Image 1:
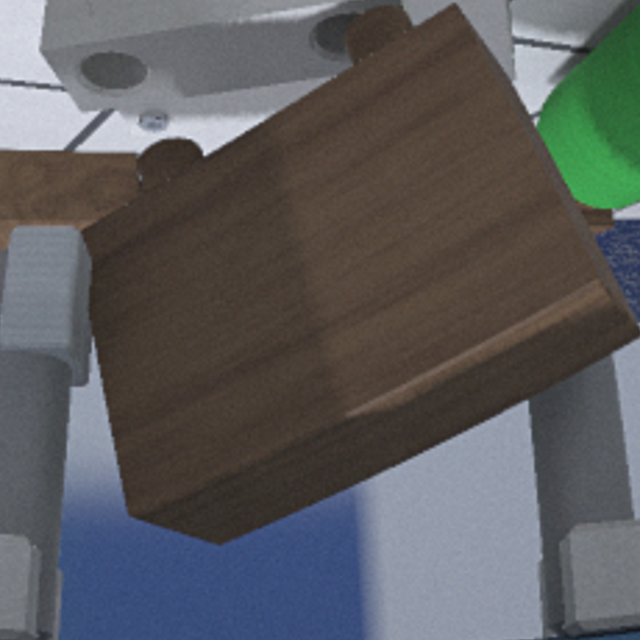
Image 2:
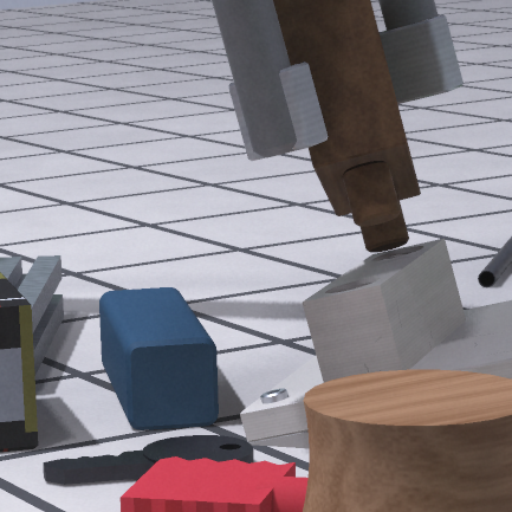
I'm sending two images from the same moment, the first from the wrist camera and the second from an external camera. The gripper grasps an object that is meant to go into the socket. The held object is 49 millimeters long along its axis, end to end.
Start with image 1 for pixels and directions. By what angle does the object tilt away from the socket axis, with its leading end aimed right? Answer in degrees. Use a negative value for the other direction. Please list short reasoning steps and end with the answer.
Leading end at [270, 94]
30 mm back along its center line: [337, 285]
If it were straight, that would be at [272, 310]
The difference has a component of 63.2 px right
At about 8.84 px/mm, that's 63.2 / 8.84 = 7.1 mm
Its back end leans asin(7.1 / 30) = 14° that way, so its leading end points left
Final answer: -14

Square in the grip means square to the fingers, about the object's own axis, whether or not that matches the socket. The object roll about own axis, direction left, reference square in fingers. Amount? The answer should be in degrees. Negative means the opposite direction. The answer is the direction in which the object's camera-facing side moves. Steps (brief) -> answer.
Across its leading end, its midline runs from [143, 171] to [404, 10]
Square in the fingers, that would run from [114, 127] to [419, 61]
So it's rolled about 29° left
Final answer: 29

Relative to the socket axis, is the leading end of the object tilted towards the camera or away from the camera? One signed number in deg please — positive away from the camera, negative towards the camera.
8

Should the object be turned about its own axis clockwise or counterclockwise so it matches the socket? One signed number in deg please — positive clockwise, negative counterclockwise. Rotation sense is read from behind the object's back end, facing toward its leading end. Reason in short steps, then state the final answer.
Across its leading end, its midline runs from [143, 171] to [404, 10]
Matched to the socket, that would run from [122, 149] to [417, 37]
So it's rolled about 17° counterclockwise
Final answer: 17

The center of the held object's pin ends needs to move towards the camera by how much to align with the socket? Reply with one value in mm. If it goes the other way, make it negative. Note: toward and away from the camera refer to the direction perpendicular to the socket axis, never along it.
0.3
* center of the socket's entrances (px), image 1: [228, 57]
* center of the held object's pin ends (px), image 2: [383, 234]
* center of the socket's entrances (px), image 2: [375, 268]
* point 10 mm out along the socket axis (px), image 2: [362, 219]
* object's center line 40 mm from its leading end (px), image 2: [333, 41]
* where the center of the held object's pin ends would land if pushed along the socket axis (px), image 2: [390, 262]
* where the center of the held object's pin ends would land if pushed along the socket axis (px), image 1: [269, 58]
